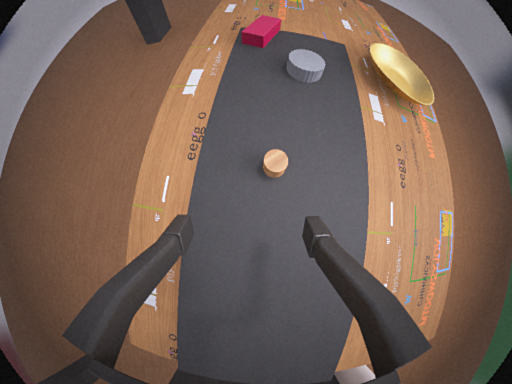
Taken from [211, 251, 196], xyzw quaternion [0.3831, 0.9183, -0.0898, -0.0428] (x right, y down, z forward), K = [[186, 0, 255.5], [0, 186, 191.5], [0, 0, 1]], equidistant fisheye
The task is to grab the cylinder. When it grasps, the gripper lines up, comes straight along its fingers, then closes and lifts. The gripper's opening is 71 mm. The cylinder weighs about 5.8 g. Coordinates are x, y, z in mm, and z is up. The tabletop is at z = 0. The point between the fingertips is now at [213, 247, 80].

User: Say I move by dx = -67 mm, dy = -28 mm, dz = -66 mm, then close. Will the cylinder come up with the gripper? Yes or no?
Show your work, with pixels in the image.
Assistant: Open fingertips: [242, 162] and [309, 163]
Their height above the table: 14 mm
Way in: clear.
The fingers overlap it by 12 mm from their tips.
Width at the pads: 23 mm
Once gripped, the pads press on it head-on.
Weight: about 5.8 g
Center of mass: [275, 163]
The pads can hold that.
Answer: Yes

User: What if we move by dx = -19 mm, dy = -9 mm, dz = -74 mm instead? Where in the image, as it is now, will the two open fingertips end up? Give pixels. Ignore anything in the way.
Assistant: [222, 208] and [291, 208]

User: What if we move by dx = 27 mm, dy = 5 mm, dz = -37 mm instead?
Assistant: [189, 252] and [273, 255]
